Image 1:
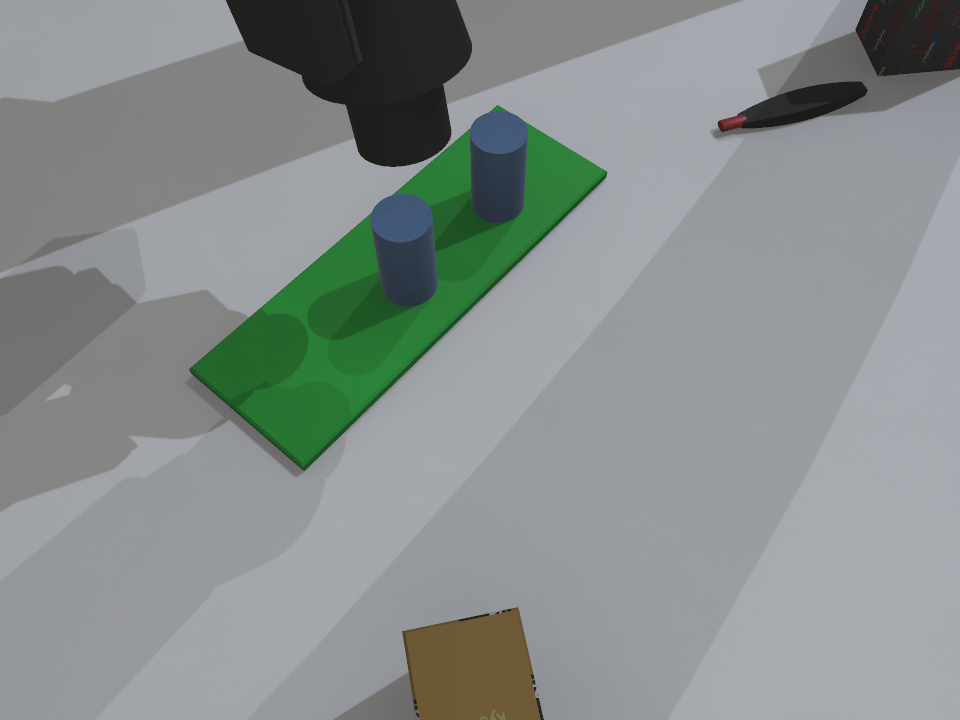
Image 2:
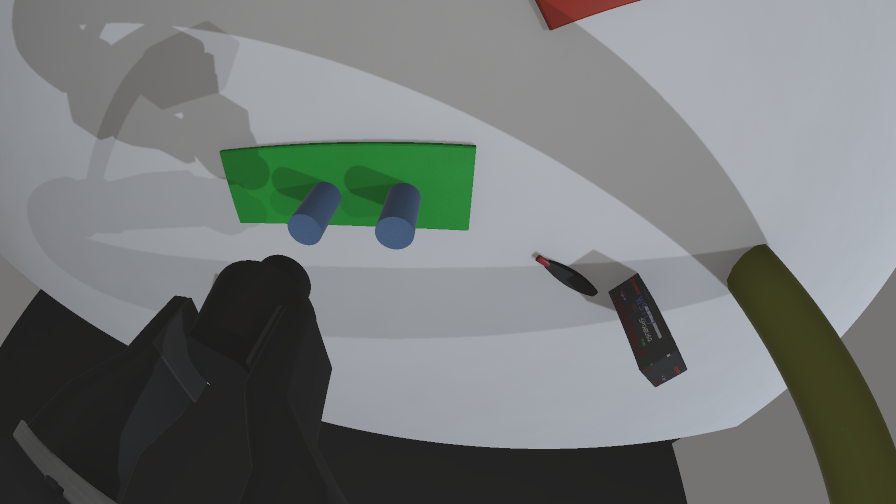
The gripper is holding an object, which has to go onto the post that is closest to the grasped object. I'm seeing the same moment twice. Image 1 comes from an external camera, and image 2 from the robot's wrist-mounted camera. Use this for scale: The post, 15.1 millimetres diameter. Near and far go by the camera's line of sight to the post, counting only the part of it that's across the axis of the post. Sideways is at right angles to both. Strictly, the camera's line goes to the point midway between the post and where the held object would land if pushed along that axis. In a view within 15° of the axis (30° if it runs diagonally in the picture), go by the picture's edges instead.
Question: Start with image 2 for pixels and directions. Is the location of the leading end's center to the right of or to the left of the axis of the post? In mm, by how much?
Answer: right, 2.7 mm

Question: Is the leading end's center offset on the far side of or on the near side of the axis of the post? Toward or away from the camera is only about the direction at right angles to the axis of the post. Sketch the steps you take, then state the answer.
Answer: Image 2: leading end at (283, 281), post at (304, 230)
Image 1: leading end at (404, 139), post at (401, 217)
Let g be the gap along the axis, d the offset away from image 2's camera, and s the offset to the right in image 2
s ≈ 2.7 mm
In image 2 it looks 19.0 mm out along the axis: 0.67 g + 0.74 d - 0.01 s = 19.0
In image 1 it looks 16.5 mm out along the axis: 0.64 g - 0.77 d + 0.06 s = 16.5
Solving: g = 27.0 mm, d = 1.2 mm
So: far side

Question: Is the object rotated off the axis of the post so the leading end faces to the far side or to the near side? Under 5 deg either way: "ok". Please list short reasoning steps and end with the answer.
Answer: If it were straight, the object would be seen about 52° from end-on
It's seen about 37° from end-on
Its back end leans 52 - 37 = 15° to the near side, so its leading end points to the far side
So: far side
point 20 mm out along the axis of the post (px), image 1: (394, 160)
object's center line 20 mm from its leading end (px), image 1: (385, 54)
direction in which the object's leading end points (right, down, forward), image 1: [0.13, 0.68, 0.72]
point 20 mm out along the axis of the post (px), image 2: (285, 262)
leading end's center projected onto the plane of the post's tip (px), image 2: (308, 235)
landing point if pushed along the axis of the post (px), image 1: (413, 219)

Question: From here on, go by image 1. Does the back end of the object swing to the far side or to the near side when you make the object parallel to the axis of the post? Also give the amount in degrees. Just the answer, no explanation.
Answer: near side, 14 deg

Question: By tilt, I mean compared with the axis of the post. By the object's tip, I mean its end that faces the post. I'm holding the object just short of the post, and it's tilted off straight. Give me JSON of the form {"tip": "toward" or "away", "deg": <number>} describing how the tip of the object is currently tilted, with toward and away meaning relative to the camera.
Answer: {"tip": "toward", "deg": 14}
